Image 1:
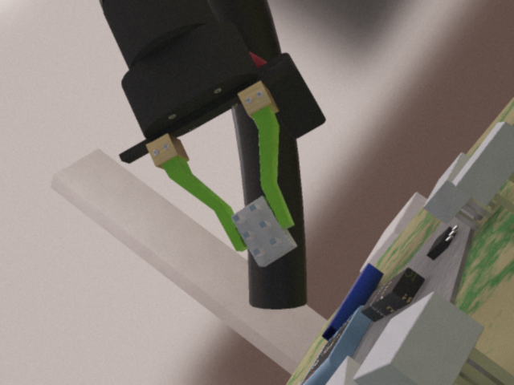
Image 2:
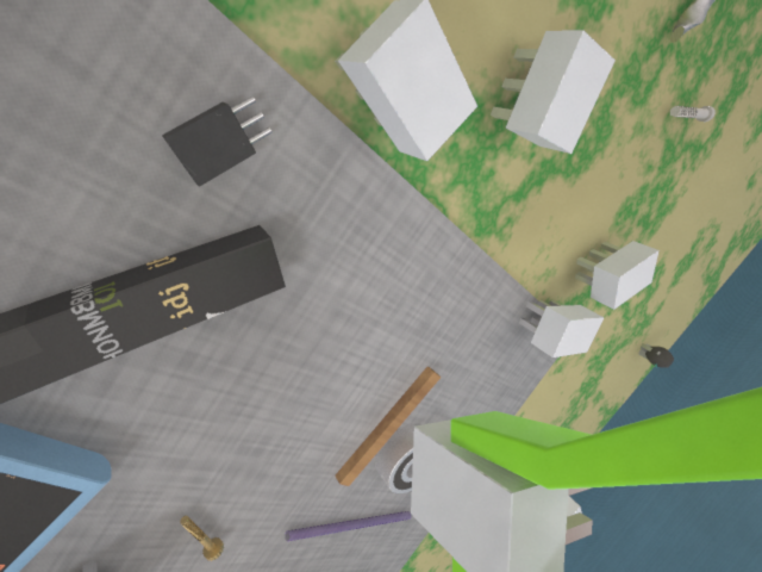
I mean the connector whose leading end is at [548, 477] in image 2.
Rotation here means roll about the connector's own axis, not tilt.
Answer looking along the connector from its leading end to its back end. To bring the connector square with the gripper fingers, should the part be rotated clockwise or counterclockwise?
Clockwise
